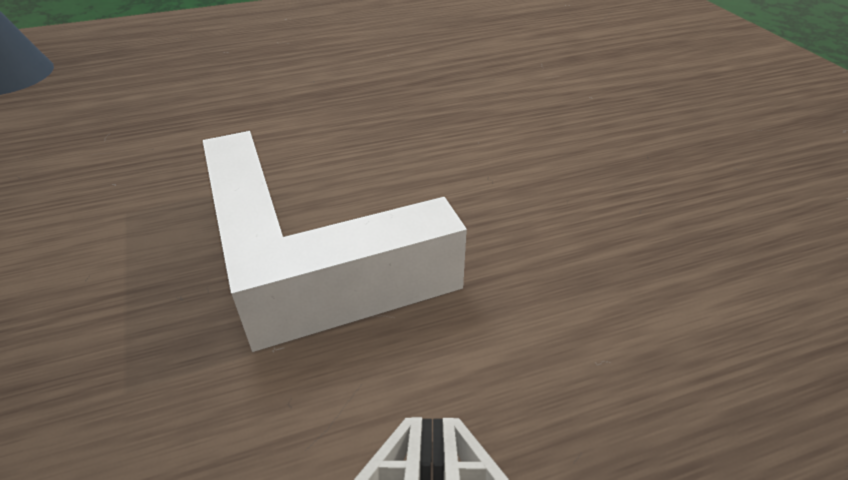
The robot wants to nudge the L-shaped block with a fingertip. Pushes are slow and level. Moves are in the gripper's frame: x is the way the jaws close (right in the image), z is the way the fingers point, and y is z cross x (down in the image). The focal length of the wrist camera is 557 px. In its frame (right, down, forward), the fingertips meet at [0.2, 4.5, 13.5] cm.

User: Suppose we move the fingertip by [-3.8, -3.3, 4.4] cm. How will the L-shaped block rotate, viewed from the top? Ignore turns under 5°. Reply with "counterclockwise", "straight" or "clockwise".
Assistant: straight
